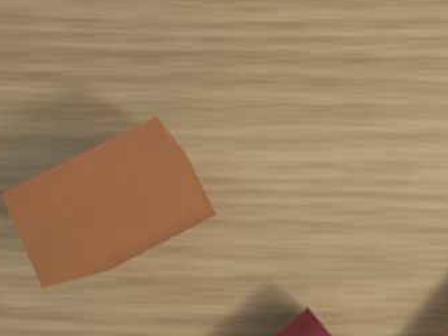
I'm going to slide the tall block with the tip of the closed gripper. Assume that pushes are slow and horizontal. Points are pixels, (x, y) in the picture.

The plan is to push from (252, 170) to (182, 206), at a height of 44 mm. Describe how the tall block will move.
It slides, and turns clockwise by about 15° (seen from above).
